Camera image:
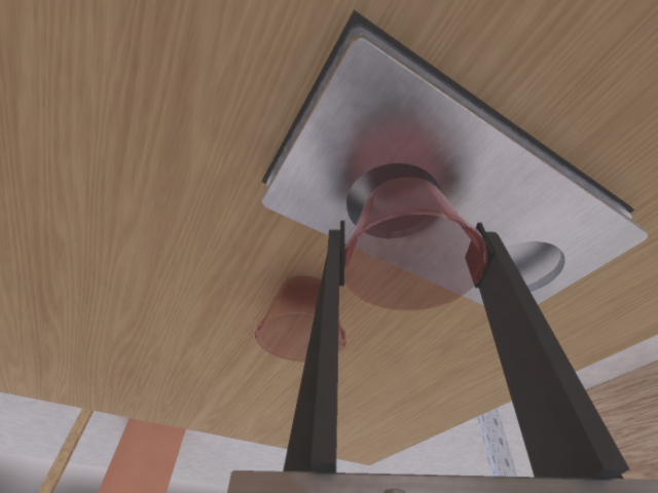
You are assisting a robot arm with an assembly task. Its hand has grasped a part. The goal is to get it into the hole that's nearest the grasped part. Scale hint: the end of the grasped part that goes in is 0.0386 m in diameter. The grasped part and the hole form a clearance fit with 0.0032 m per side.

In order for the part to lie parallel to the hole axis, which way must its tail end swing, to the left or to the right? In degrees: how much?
right, 1°
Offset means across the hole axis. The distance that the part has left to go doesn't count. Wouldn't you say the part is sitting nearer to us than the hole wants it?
No
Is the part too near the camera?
No
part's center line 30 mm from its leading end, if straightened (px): (411, 255)
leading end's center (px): (403, 210)
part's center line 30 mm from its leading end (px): (410, 255)
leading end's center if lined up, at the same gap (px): (393, 205)
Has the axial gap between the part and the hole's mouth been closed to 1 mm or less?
yes
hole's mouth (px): (393, 204)
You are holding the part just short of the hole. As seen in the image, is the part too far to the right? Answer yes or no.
Yes
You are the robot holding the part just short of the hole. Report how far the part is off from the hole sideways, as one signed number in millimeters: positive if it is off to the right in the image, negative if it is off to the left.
+4.4 mm
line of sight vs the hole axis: 38°
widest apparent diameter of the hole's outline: 96 px
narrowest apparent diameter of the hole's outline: 74 px
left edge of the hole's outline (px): (347, 212)
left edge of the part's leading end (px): (364, 216)
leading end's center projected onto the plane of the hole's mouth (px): (403, 210)
